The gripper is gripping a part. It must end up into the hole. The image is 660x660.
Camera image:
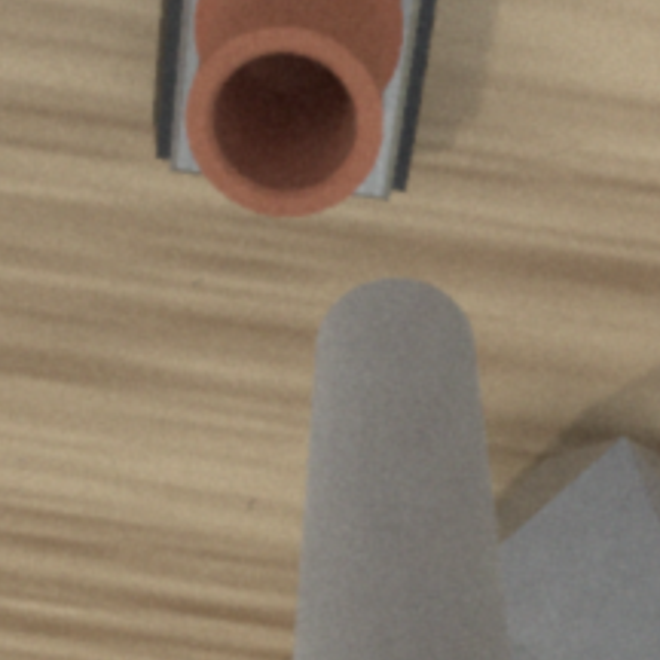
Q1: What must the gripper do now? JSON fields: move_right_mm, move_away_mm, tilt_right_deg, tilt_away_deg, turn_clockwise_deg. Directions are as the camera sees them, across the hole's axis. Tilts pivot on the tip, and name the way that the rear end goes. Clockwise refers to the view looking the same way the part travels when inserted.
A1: {"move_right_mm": -9.6, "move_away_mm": -8.2, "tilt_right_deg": 0, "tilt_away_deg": 0, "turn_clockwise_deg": 0}
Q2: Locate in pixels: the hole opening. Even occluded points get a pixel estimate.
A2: (284, 125)
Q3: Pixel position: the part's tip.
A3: (395, 350)
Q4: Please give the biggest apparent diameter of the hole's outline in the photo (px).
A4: 146 px
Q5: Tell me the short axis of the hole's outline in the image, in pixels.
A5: 138 px
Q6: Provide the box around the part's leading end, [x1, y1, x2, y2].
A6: [316, 277, 475, 419]
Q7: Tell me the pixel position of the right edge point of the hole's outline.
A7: (357, 129)
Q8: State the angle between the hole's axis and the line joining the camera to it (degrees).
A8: 19.5 degrees
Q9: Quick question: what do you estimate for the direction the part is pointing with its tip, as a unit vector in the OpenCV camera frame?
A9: [-0.02, -0.49, 0.87]
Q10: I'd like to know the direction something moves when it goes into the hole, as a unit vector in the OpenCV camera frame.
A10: [-0.02, -0.49, 0.87]
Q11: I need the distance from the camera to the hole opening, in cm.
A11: 13.7 cm
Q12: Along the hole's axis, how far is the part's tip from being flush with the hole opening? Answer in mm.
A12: 24.0 mm
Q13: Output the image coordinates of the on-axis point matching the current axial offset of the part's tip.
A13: (267, 238)
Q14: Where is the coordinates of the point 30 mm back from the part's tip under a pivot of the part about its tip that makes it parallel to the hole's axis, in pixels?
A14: (400, 590)
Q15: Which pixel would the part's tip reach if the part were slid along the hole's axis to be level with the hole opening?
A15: (392, 223)
